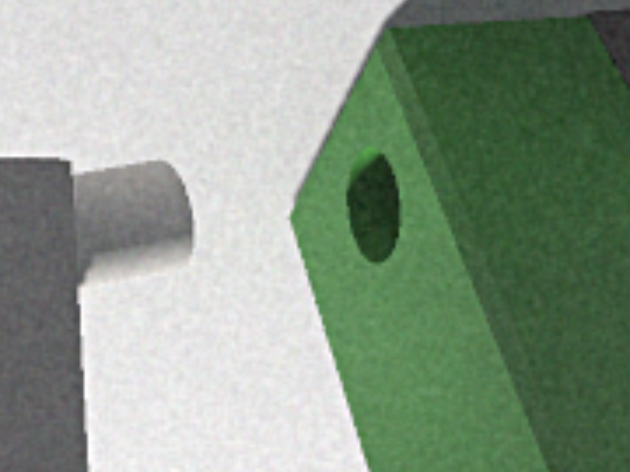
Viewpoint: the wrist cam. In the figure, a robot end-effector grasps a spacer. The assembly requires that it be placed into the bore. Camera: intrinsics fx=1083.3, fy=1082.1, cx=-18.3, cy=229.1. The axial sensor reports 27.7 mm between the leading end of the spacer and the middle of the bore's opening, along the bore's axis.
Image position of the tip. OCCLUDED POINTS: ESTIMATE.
(167, 215)
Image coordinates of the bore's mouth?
(372, 205)
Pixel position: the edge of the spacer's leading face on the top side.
(157, 159)
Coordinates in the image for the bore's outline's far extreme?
(347, 207)
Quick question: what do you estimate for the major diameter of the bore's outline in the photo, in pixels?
116
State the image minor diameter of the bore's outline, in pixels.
53
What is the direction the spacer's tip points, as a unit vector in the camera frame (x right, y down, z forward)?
[0.95, -0.17, 0.26]
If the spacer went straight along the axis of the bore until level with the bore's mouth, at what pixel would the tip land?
(419, 197)
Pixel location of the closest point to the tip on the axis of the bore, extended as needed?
(142, 222)
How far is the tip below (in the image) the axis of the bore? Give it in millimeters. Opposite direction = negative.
-0.6
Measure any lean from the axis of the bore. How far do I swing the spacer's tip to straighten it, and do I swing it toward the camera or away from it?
10°, toward the camera
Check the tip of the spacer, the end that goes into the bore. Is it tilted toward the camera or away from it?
Away from it
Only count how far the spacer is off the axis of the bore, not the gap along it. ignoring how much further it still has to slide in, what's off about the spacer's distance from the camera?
it's too close
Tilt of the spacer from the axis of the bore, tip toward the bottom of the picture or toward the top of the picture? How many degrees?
6° up
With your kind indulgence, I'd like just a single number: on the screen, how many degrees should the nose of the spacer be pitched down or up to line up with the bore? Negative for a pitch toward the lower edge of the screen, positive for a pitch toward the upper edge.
-6°
